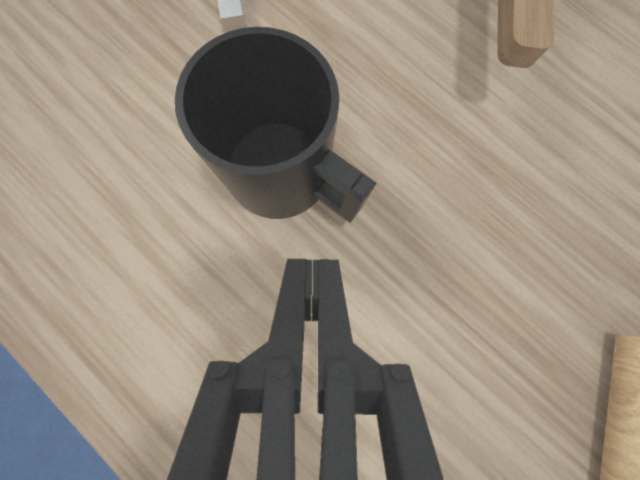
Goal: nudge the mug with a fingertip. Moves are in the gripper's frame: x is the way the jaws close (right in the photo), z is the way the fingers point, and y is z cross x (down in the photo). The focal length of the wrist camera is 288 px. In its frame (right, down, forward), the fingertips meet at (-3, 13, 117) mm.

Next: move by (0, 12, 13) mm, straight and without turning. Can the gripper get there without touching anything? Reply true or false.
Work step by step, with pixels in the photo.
Path of the gripper's tip: (312, 270) to (312, 273)
Height above the table: 71 mm to 54 mm
Nothing is in the way.
Answer: true

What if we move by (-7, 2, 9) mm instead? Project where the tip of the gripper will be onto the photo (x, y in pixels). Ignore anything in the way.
(296, 261)

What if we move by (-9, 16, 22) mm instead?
(293, 265)

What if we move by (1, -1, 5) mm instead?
(314, 261)
